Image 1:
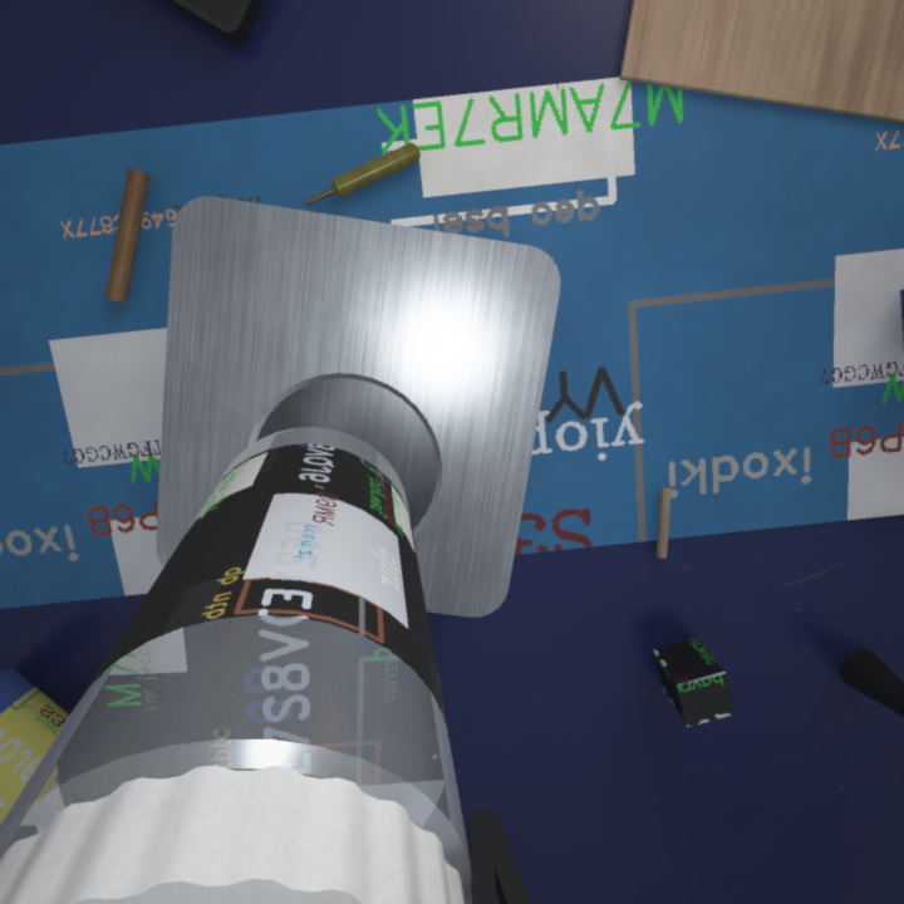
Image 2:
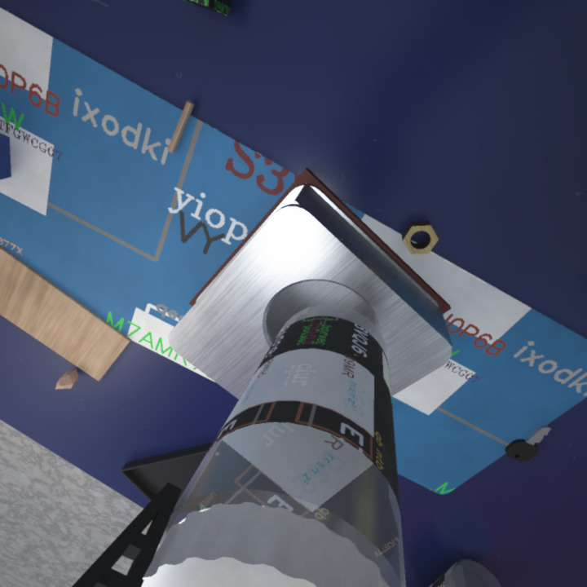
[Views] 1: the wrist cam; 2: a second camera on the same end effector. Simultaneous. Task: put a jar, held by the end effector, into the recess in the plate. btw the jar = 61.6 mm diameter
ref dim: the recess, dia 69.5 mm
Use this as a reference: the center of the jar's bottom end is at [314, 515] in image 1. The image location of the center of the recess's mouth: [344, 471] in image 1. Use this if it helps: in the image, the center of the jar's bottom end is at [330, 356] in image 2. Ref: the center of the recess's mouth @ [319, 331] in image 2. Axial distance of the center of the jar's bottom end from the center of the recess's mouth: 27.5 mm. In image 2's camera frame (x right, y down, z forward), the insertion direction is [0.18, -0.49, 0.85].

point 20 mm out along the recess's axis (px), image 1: [334, 484]
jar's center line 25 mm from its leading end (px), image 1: [306, 552]
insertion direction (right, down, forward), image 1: [-0.01, -0.18, 0.98]
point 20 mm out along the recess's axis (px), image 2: [315, 351]
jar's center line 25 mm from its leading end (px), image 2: [324, 379]
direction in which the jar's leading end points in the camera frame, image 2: [0.21, -0.30, 0.93]
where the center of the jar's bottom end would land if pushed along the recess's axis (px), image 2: [334, 327]
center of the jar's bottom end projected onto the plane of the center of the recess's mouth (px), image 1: [330, 493]

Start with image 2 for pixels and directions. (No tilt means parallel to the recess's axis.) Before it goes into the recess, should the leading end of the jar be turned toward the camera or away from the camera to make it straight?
toward

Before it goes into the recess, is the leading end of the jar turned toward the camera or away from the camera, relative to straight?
away

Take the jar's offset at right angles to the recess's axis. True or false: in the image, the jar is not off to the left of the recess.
True

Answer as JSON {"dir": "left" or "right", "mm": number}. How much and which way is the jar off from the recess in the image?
{"dir": "right", "mm": 9}

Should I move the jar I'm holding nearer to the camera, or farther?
I should move it farther.

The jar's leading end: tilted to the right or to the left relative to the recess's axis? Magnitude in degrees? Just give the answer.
right, 3°

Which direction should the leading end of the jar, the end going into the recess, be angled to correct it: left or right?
left

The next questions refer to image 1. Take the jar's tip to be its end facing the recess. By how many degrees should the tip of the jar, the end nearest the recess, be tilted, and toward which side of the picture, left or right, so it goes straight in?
8° to the right
